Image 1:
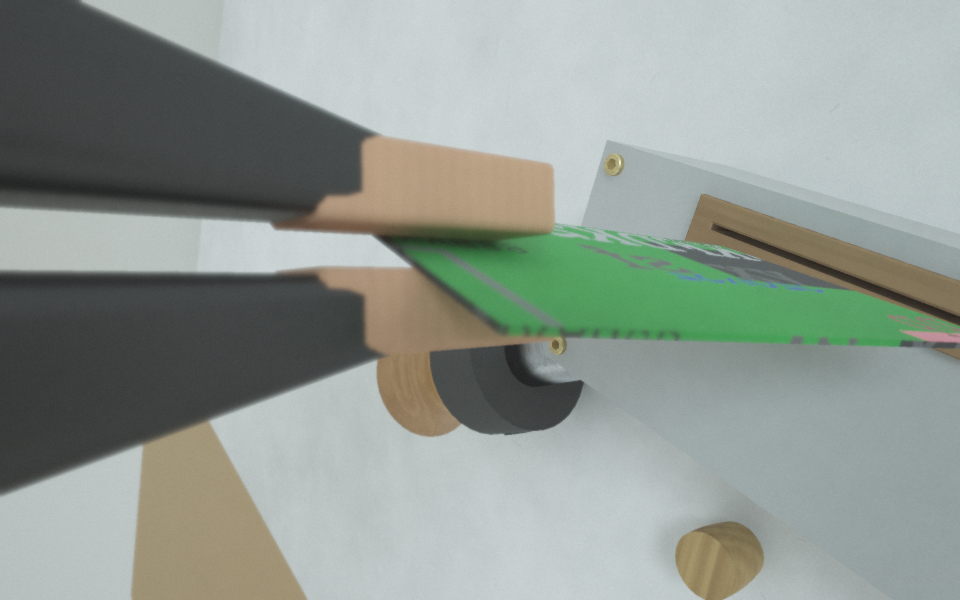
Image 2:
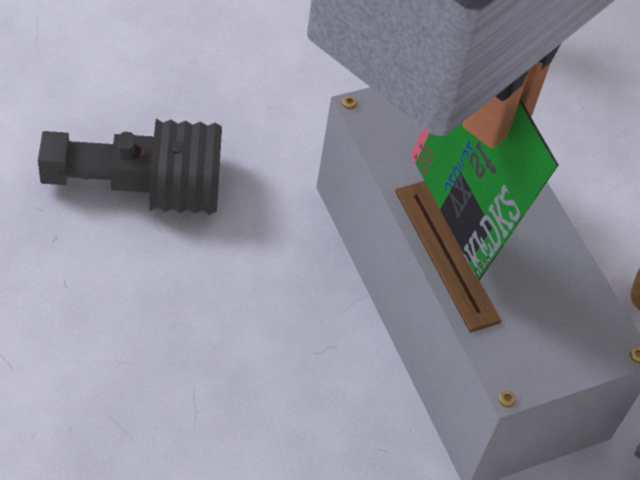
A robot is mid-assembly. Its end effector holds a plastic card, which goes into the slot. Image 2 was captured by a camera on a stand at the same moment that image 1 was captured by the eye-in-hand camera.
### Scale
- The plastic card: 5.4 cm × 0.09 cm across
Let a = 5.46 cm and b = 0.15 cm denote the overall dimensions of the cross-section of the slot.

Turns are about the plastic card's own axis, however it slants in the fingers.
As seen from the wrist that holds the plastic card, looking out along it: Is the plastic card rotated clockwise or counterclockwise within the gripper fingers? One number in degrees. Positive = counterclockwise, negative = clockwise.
-19
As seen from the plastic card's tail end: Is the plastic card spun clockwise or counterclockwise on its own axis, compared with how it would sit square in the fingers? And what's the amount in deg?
clockwise, 19°
